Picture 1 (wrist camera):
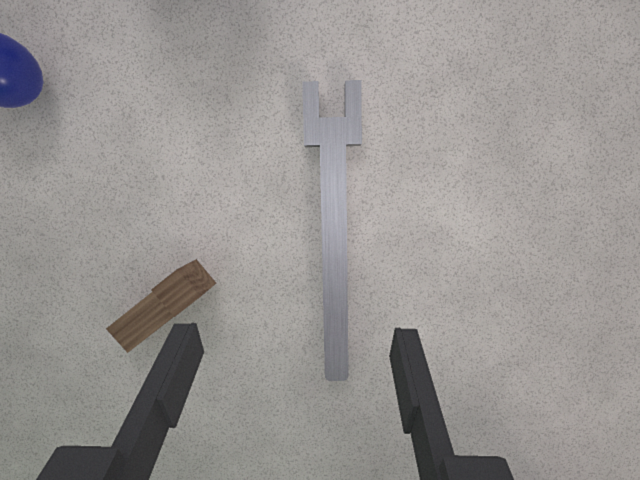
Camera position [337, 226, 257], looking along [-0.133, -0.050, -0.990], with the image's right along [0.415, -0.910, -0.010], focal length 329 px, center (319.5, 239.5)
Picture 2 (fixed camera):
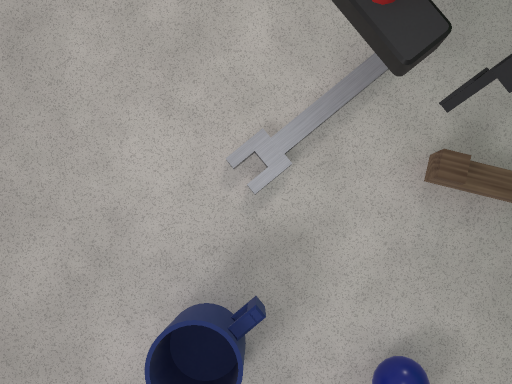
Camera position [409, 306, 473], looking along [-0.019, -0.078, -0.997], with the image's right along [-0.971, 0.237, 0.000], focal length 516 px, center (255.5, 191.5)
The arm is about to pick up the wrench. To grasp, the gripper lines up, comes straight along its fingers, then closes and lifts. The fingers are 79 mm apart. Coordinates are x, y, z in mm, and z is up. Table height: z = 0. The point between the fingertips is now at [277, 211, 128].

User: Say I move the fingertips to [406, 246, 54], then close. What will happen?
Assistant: The fingers miss it, and close on air.

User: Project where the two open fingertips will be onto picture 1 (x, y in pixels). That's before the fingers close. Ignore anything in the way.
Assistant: [274, 67] and [410, 70]

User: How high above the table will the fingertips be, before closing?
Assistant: 54 mm
